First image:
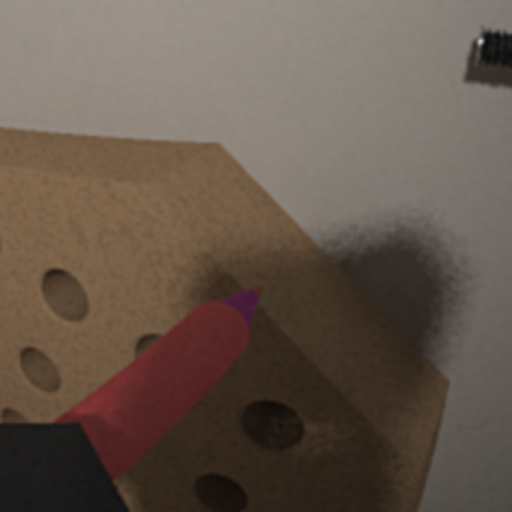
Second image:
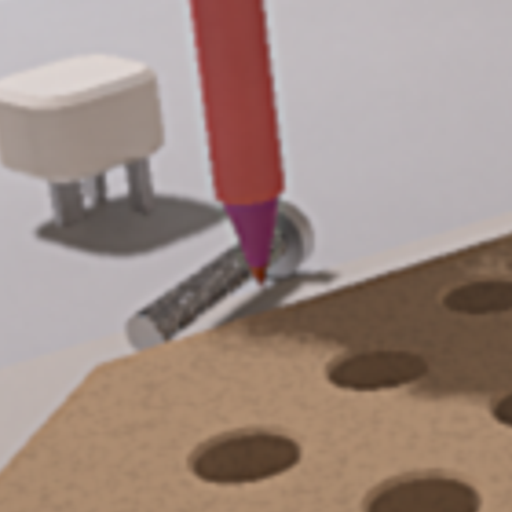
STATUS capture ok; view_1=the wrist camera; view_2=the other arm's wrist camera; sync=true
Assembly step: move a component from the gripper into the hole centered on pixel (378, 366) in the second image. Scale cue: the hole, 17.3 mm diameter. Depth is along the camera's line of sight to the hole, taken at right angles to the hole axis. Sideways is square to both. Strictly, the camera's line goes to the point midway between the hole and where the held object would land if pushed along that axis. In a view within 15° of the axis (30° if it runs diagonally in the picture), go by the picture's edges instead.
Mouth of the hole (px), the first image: (159, 363)
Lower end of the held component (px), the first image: (259, 287)
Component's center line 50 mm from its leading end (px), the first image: (127, 414)
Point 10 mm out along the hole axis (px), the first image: (138, 381)
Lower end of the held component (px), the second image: (261, 285)
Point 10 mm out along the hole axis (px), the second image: (372, 313)
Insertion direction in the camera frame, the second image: [0.05, 0.95, 0.30]
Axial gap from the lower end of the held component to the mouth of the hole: 2.8 mm
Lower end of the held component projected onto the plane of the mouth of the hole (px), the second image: (263, 298)
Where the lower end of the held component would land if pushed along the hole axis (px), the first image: (264, 281)
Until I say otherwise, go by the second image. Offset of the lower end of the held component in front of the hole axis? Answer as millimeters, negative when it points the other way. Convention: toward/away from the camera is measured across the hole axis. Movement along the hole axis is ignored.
-37.2
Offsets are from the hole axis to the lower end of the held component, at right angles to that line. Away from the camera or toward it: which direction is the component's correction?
Toward the camera.
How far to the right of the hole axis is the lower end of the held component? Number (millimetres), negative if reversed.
-19.4
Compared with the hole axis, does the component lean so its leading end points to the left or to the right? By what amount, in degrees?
0 degrees
